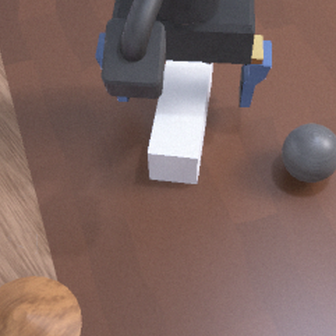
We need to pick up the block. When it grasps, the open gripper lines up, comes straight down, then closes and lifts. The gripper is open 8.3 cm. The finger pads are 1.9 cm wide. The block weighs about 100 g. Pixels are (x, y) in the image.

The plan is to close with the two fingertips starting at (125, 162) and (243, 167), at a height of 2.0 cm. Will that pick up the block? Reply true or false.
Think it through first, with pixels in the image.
Way in: clear.
The fingers overlap it by 1.2 cm from their tips.
Width at the pads: 3.4 cm
Once gripped, the pads press on it head-on.
Weight: about 100 g
Center of mass: (182, 113), 4.8 cm horizontally from the middle of where it's gripped
The pads can hold that.
Answer: true
